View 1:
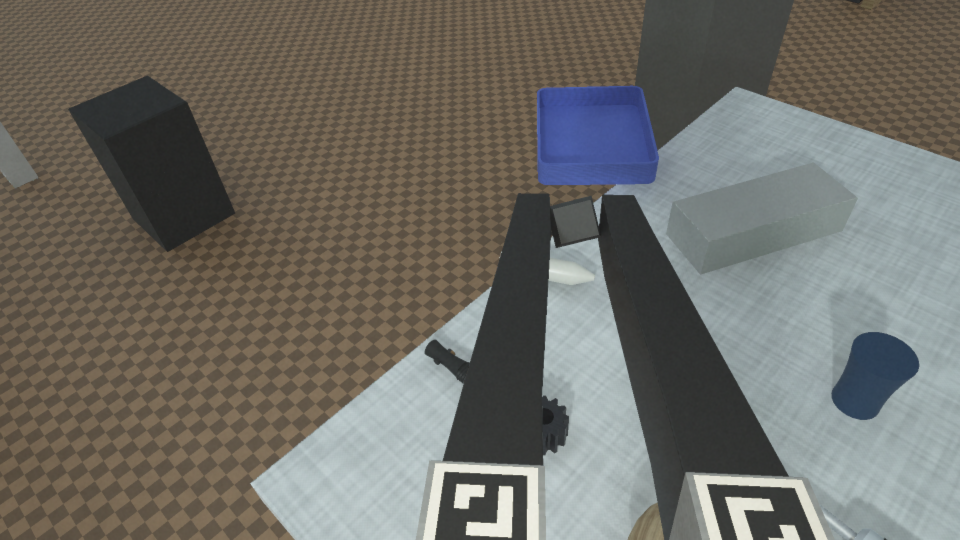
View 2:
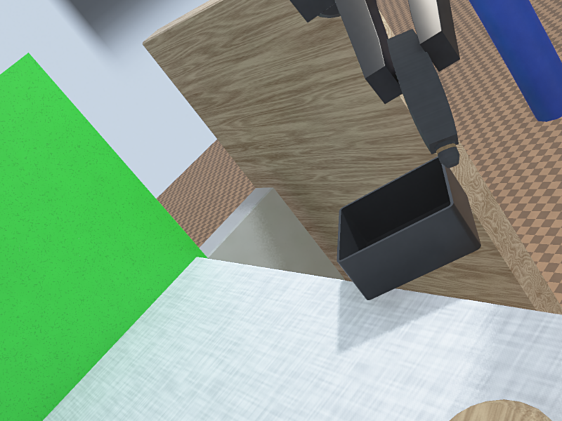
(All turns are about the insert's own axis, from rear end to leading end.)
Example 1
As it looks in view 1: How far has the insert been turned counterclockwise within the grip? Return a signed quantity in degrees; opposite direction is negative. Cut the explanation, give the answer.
15.3
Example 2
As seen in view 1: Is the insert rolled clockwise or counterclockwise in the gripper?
Counterclockwise
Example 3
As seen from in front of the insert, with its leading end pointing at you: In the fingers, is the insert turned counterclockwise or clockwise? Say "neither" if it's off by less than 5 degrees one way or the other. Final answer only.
Clockwise
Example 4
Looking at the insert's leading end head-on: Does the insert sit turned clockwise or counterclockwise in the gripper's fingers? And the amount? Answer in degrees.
15.3 degrees clockwise
